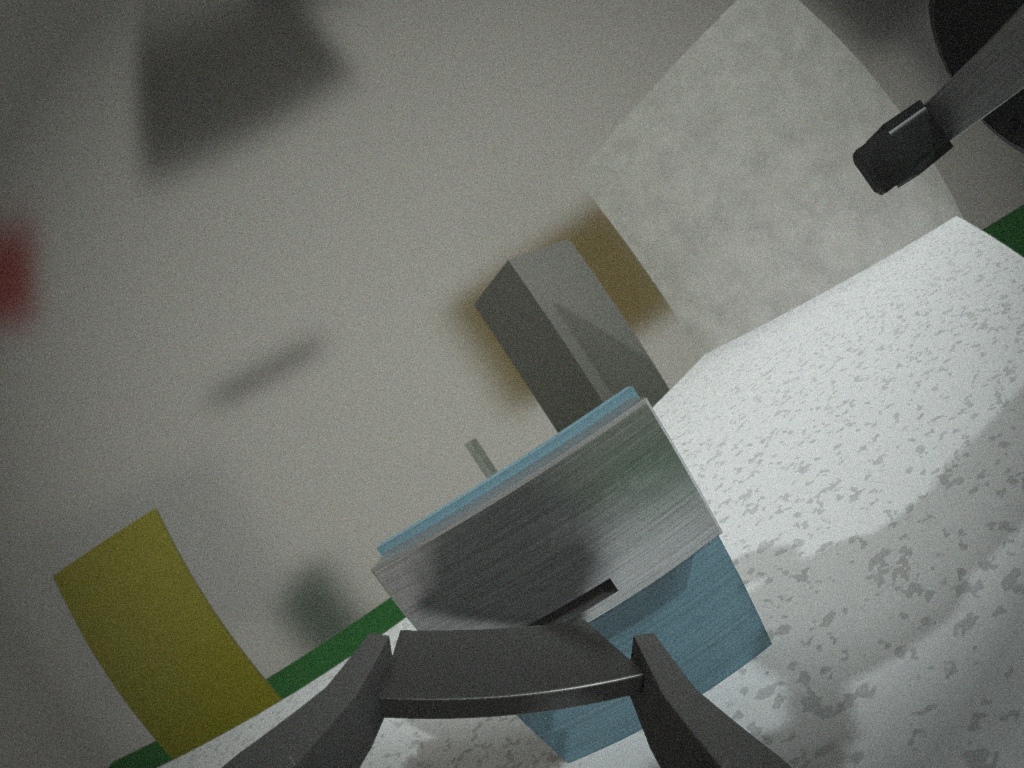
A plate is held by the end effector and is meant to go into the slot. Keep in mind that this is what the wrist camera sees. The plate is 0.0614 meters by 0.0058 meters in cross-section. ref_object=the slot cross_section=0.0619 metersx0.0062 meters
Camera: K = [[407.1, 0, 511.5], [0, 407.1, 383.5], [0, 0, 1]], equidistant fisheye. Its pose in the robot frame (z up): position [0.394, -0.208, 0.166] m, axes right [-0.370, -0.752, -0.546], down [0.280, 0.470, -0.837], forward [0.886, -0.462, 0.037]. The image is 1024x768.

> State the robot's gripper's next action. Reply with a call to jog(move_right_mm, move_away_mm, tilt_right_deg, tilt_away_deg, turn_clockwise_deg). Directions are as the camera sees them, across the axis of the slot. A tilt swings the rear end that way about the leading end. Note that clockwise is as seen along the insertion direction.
jog(13.7, 0.9, -10, 12, -32)

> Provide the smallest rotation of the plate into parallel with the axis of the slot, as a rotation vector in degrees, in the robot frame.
[-2, -4, -15]

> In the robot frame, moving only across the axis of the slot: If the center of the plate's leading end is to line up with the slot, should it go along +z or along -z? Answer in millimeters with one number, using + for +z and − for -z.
-8

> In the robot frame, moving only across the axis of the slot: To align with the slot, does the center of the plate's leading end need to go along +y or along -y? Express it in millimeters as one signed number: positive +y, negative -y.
-10
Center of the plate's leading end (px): x=494, y=636
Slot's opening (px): x=536, y=629
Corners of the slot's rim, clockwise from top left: x=457, y=659, x=609, y=577, x=618, y=590, x=467, y=670
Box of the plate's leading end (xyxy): [400, 619, 584, 645]
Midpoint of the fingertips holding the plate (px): x=511, y=670
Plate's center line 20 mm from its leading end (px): x=503, y=659
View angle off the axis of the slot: 32.6°
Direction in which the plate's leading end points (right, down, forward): [-0.15, 0.24, 0.96]
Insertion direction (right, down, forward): [0.01, 0.04, 1.00]
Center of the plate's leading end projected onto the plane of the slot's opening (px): x=495, y=627
